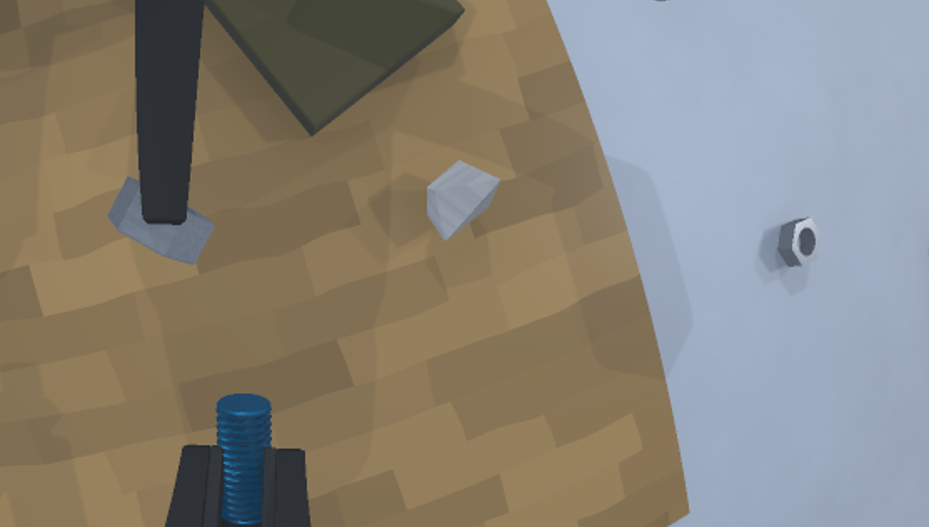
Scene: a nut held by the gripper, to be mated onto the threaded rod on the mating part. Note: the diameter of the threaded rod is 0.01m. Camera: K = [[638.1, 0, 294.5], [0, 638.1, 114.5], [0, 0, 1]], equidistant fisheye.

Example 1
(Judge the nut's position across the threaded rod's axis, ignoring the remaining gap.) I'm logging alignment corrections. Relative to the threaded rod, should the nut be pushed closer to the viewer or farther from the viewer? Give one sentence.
It should be pushed closer to the viewer.

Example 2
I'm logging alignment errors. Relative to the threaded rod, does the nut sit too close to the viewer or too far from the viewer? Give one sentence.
It sits too far from the viewer.

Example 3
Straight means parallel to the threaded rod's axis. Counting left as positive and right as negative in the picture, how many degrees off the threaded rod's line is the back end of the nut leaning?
-27°
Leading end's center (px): [149, 241]
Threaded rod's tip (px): [243, 402]
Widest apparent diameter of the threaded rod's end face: 54 px
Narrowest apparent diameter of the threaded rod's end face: 20 px
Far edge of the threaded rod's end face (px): [241, 392]
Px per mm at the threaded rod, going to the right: 5.7
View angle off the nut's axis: 81°
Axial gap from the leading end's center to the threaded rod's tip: 0.0276 m
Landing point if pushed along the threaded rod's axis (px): [152, 382]
